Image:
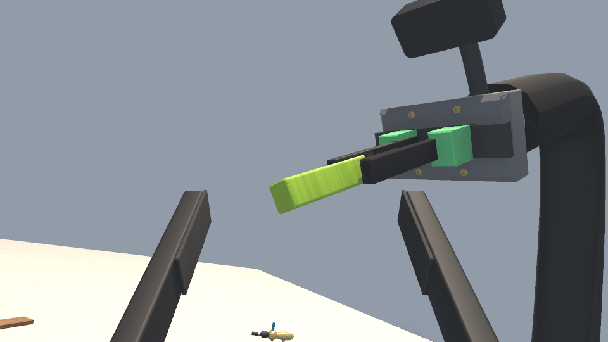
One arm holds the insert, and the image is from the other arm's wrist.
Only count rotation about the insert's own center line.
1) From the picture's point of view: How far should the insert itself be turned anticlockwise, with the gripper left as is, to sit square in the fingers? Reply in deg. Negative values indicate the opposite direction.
-18
